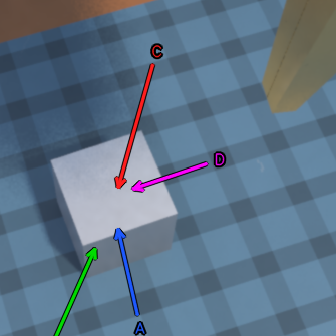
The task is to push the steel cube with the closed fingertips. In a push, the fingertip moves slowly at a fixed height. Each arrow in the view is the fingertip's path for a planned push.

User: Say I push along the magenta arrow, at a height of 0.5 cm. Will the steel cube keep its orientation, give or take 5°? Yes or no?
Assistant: No
